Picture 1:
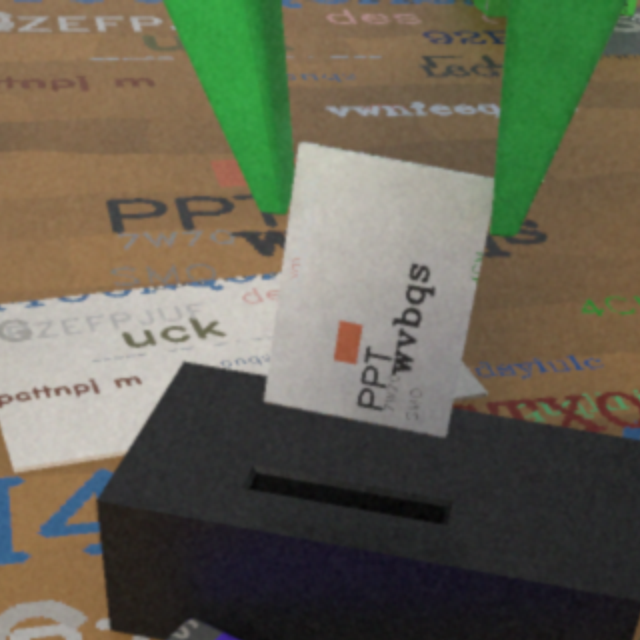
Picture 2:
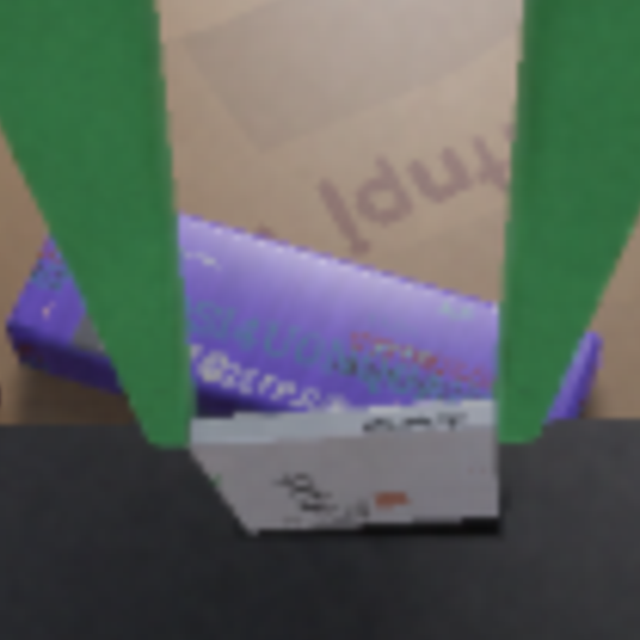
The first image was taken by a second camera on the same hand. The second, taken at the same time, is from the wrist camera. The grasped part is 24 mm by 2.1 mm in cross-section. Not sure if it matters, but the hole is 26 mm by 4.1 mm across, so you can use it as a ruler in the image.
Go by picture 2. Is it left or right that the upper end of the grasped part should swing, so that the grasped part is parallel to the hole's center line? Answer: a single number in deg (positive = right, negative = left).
4

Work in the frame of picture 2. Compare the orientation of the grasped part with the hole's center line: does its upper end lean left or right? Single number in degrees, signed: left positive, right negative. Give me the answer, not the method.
4

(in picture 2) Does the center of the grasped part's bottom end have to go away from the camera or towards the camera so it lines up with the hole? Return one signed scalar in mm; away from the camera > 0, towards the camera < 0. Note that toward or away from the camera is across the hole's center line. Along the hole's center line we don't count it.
5.1

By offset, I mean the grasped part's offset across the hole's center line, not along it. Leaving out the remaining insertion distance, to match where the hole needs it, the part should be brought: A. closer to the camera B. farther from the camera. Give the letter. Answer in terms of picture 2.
B

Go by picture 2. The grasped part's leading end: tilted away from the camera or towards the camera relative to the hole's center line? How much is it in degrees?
Away, 18 deg

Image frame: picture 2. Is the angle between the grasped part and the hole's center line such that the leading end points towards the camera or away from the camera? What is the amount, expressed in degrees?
Away, 18 deg

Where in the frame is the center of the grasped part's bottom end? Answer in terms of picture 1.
x=355, y=418

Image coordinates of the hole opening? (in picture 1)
x=348, y=494

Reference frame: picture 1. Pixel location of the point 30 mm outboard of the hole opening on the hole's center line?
x=363, y=285

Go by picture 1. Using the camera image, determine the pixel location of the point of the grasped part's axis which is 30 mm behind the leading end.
x=396, y=178

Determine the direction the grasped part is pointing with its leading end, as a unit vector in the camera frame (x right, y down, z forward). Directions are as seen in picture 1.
[-0.17, 0.90, 0.41]

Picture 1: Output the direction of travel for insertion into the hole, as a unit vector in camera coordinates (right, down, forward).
[-0.08, 0.74, 0.67]

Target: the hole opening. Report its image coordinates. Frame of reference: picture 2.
x=370, y=513

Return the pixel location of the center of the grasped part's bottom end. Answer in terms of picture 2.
x=372, y=513

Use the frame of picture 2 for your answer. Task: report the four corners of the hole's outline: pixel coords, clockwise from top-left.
x=243, y=495, x=499, y=494, x=499, y=531, x=241, y=532

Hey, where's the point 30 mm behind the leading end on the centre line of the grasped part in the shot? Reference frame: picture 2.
x=342, y=429

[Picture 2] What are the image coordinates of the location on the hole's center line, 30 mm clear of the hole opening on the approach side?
x=357, y=327

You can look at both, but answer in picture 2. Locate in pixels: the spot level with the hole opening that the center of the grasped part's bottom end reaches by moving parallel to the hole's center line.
x=375, y=558

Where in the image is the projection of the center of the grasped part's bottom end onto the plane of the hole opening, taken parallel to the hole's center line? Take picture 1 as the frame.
x=351, y=471

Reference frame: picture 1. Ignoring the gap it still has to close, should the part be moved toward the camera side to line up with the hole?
Yes

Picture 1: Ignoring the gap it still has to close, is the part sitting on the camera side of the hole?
No

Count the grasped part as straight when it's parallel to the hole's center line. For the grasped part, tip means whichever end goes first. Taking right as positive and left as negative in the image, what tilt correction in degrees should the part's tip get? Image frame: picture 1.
5°

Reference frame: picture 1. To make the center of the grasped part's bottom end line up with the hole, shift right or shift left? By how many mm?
Left, 0.2 mm
